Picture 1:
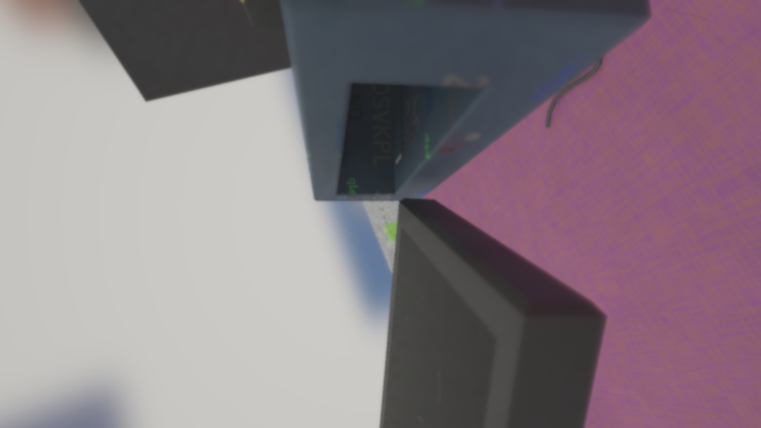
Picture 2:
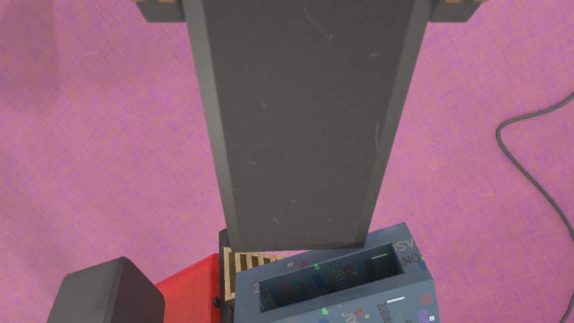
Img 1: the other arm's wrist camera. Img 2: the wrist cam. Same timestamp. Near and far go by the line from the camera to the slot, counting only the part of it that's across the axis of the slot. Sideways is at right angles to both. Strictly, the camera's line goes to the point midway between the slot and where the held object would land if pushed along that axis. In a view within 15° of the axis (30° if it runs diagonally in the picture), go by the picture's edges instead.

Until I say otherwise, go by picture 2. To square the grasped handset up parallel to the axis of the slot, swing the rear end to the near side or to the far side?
far side
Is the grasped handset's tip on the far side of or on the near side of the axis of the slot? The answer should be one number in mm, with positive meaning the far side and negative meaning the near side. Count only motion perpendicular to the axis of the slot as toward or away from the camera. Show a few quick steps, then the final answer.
Picture 2: tip at x=297, y=243, slot at x=325, y=277
Picture 1: tip at x=463, y=230, slot at x=382, y=163
Let g be the gap along the axis, d the offset away from picture 2's camera, and s the offset to the right in picture 2
s ≈ -2.9 mm
In picture 2 it looks 15.7 mm out along the axis: 0.53 g + 0.85 d + 0.02 s = 15.7
In picture 1 it looks 9.5 mm out along the axis: 0.97 g - 0.04 d + 0.25 s = 9.5
Solving: g = 11.0 mm, d = 11.7 mm
Answer: 11.7
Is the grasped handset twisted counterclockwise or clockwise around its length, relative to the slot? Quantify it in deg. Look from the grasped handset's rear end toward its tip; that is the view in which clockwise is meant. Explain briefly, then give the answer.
Across its tip, its midline runs from x=235, y=245 to x=358, y=240
Matched to the slot, that would run from x=234, y=248 to x=357, y=238
So it's rolled about 3° clockwise
Answer: 3 degrees clockwise
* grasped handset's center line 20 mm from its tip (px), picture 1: x=447, y=360
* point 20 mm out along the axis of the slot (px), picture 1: x=385, y=295
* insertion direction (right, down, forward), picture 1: [-0.02, -0.99, 0.14]
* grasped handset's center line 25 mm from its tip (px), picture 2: x=299, y=198
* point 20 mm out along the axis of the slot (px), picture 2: x=309, y=247
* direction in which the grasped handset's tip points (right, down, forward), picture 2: [0.00, 0.75, 0.66]
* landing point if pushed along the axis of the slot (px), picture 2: x=306, y=258
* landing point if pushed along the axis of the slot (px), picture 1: x=459, y=152
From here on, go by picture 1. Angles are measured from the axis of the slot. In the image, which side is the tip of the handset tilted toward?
Right
